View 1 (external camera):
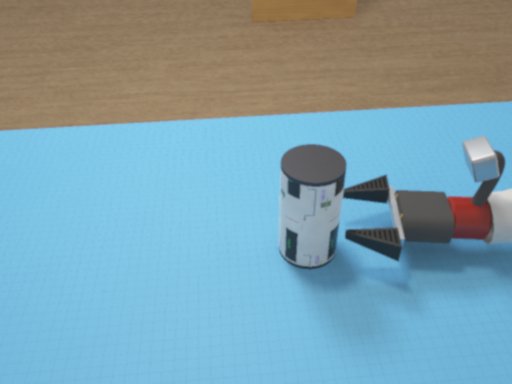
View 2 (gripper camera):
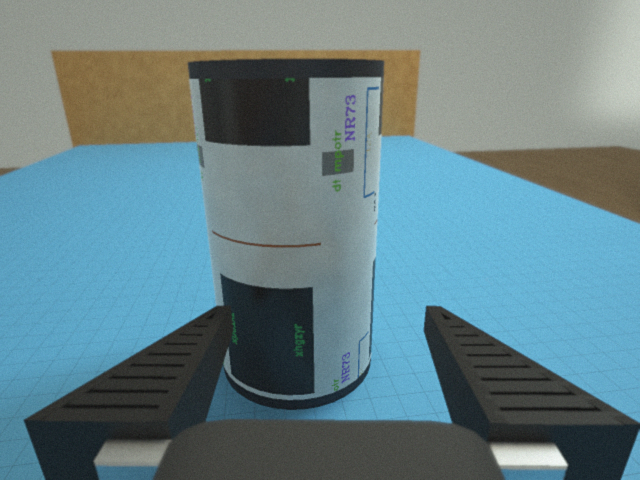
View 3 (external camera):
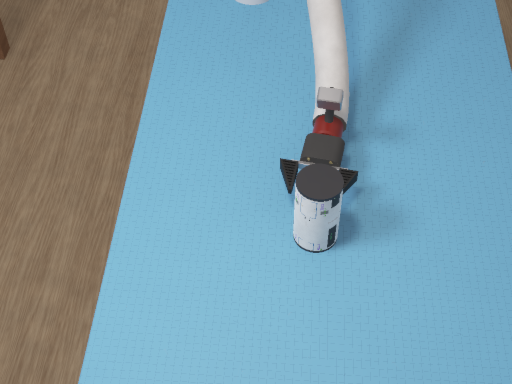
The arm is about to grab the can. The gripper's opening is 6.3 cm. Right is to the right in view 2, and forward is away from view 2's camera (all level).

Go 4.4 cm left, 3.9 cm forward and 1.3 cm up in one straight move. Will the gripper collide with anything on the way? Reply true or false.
true
